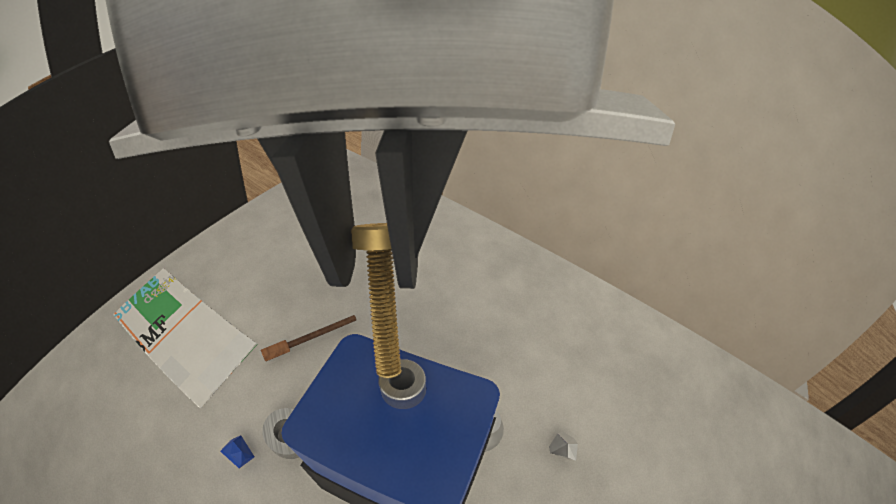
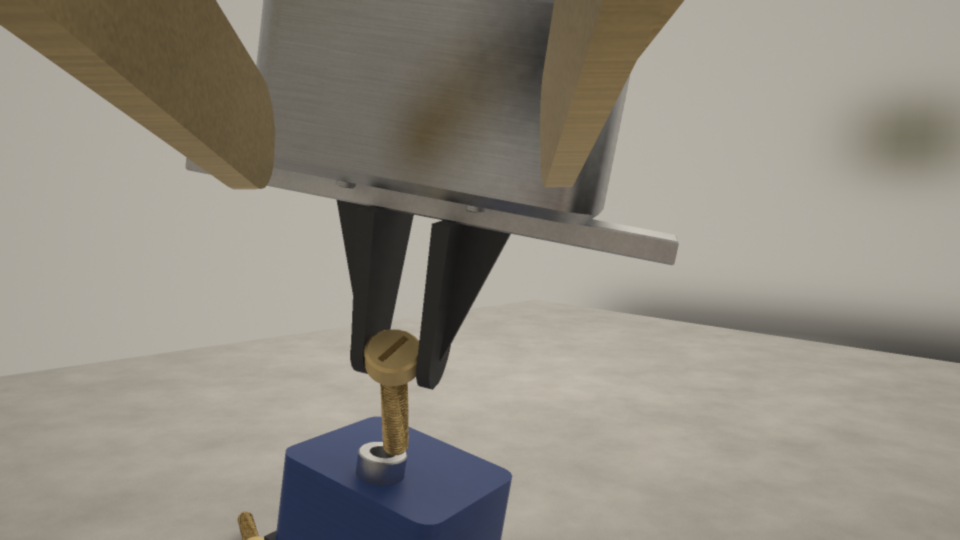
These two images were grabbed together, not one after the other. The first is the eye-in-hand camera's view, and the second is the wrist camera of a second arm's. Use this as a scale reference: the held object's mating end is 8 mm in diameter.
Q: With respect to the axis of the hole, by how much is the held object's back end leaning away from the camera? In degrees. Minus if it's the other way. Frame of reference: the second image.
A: -33
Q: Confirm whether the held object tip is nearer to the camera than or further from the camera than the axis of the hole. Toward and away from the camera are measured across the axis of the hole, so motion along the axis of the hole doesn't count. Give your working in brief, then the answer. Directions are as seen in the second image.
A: The second image: tip at (395, 445), hole at (383, 452)
The first image: tip at (388, 372), hole at (401, 378)
Let g be the gap along the axis, d the offset away from the second image's camera, and s the offset to the right in the second image
s ≈ 3.6 mm
In the second image it looks 2.5 mm out along the axis: 0.9 g + 0.43 d = 2.5
In the first image it looks 2.4 mm out along the axis: 0.5 g - 0.87 d - 0.04 s = 2.4
Solving: g = 3.3 mm, d = -1.0 mm
Final answer: Nearer
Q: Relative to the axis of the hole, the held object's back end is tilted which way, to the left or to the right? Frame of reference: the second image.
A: Left
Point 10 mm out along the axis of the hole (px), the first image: (398, 362)
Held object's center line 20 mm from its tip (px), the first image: (383, 312)
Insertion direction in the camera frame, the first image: [-0.02, 0.75, 0.66]
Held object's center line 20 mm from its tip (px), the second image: (394, 406)
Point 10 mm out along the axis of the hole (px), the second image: (387, 421)
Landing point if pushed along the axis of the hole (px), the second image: (394, 455)
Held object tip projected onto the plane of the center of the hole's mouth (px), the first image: (390, 377)
